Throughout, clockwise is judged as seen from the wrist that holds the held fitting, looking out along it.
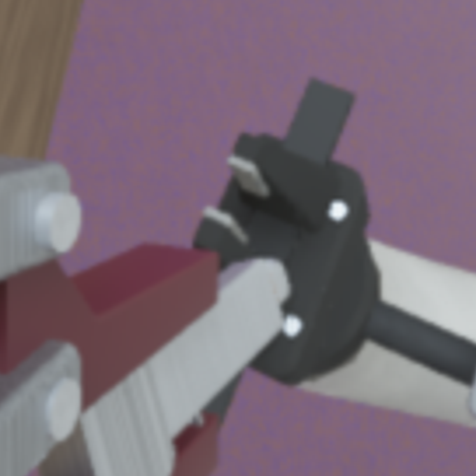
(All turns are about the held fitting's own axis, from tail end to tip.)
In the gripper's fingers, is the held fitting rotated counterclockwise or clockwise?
counterclockwise
